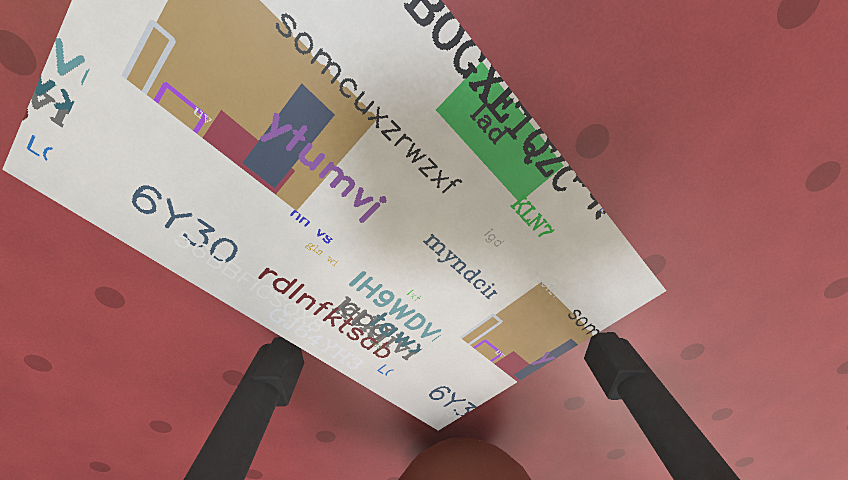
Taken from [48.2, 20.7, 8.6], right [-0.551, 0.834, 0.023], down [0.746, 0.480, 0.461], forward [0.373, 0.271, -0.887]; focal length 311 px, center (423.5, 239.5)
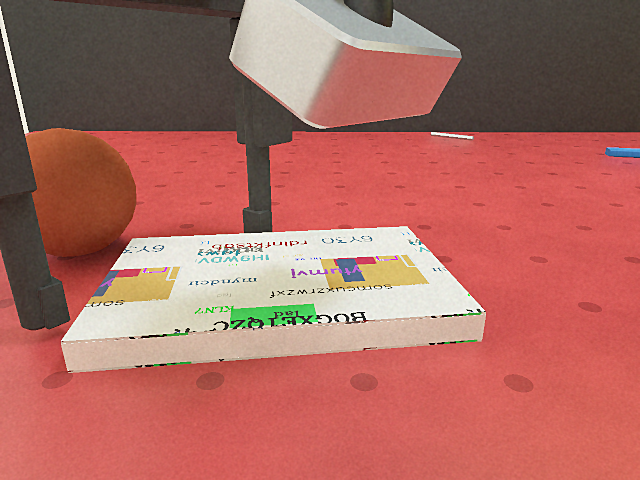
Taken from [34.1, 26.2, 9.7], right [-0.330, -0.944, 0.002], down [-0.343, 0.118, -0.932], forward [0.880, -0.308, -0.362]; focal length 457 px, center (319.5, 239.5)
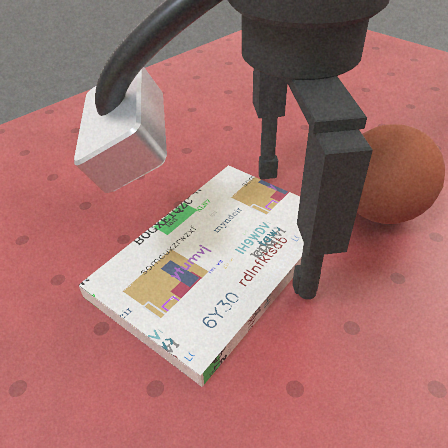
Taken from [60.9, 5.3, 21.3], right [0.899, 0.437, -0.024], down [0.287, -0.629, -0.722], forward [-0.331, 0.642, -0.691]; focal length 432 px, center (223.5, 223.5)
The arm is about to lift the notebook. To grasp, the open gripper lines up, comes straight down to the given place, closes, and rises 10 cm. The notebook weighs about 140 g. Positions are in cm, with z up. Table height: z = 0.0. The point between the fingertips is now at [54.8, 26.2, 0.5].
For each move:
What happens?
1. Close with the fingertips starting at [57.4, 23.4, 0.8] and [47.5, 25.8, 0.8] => It's held firmly, and lifts cleanly.
